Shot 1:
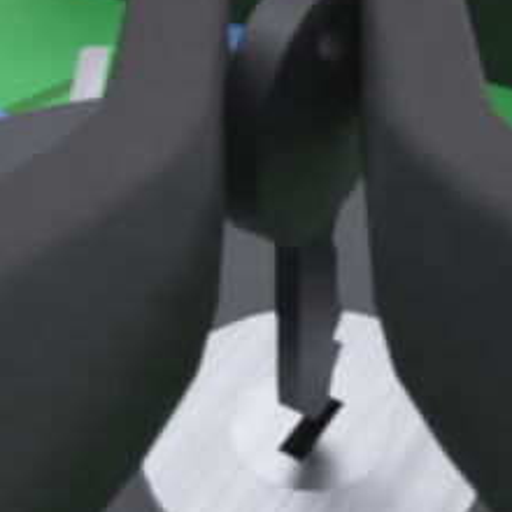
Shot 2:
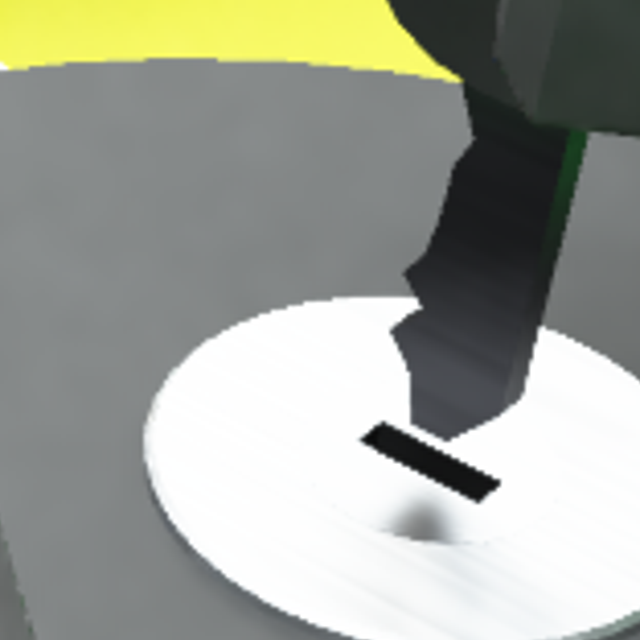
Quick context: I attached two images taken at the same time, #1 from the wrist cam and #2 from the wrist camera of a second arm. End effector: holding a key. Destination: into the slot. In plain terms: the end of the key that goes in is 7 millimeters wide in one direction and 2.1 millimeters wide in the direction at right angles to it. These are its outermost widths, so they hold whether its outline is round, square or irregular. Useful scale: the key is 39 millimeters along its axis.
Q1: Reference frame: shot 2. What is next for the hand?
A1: It's lined up and straight, so slide it straight in.
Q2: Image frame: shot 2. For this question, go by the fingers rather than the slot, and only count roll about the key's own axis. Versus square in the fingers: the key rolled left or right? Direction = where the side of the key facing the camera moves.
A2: Left
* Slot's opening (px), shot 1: (311,426)
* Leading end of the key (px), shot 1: (310,405)
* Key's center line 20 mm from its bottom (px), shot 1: (312,212)
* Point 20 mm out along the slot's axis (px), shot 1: (313,239)
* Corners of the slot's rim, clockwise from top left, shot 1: (320,391), (346,403), (301,463), (275,450)
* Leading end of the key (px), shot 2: (439,424)
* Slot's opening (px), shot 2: (429,462)
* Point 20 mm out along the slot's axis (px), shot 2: (506,134)
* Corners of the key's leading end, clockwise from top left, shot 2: (410,425), (433,406), (469,424), (445,443)
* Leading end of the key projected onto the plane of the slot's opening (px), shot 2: (430,463)
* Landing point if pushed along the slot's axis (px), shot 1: (310,426)
